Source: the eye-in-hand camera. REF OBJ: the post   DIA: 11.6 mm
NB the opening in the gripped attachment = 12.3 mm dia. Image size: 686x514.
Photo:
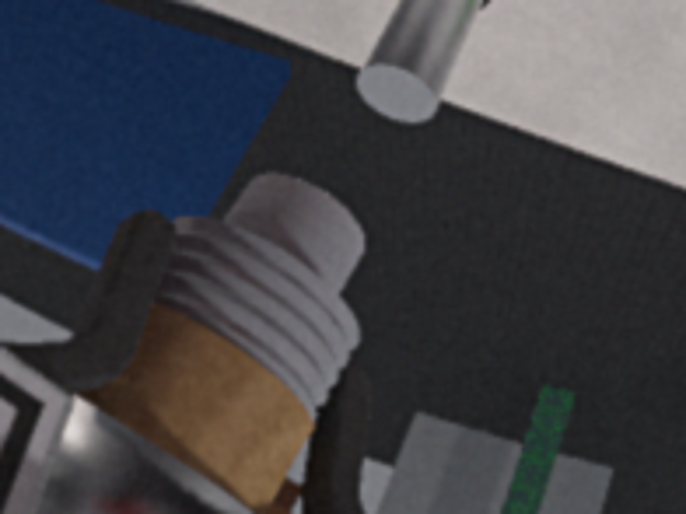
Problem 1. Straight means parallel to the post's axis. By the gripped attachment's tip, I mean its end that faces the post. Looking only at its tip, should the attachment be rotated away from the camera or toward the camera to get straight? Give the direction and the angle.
Toward the camera, 3°
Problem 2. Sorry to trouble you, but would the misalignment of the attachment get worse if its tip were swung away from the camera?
Yes
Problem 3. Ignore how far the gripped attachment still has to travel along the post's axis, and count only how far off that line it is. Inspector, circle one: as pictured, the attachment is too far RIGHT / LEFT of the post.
Left
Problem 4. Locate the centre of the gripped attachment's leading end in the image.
(306, 217)
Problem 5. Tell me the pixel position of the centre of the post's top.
(396, 94)
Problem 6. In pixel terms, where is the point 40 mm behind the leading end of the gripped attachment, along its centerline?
(130, 485)
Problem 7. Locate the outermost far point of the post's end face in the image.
(385, 114)
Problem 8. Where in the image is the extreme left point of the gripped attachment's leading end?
(250, 183)
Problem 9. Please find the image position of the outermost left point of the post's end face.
(358, 75)
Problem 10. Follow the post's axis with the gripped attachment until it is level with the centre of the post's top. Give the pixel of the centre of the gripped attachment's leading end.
(373, 87)
